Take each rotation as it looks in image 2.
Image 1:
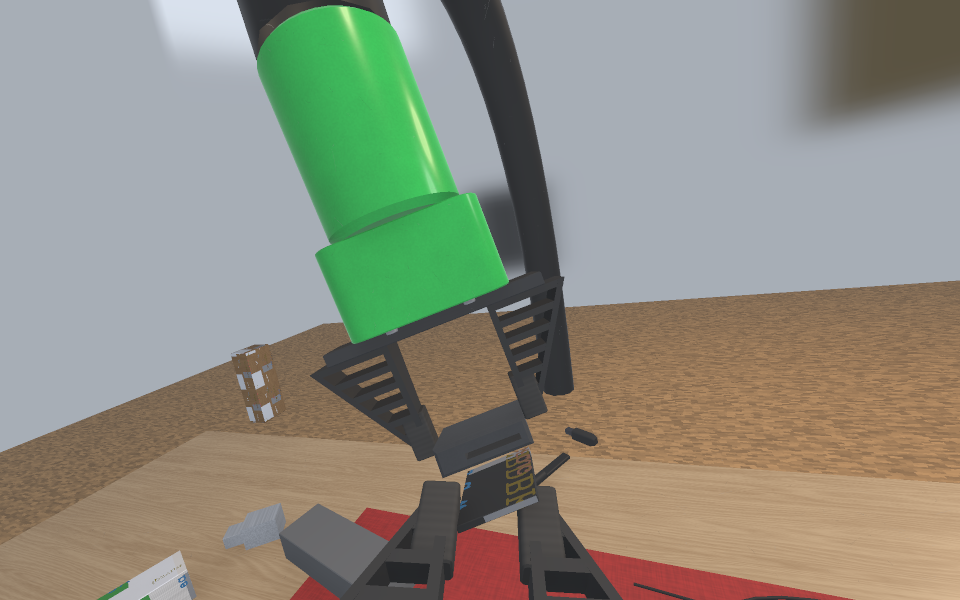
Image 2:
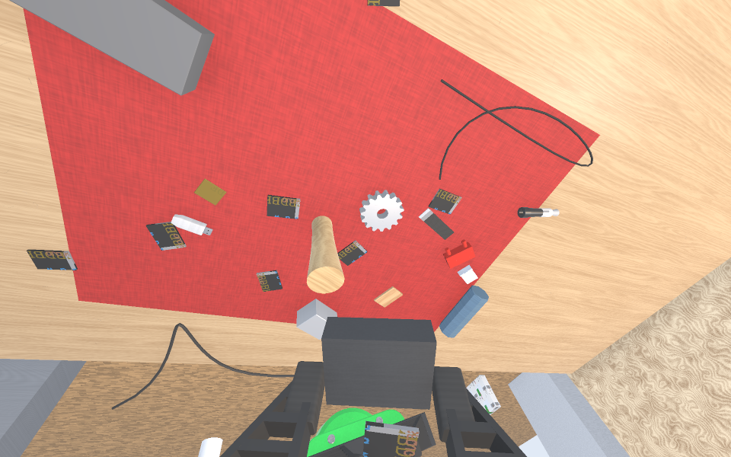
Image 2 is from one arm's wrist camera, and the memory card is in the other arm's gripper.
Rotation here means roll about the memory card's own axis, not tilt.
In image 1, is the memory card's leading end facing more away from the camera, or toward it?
Away
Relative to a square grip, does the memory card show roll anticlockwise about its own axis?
No
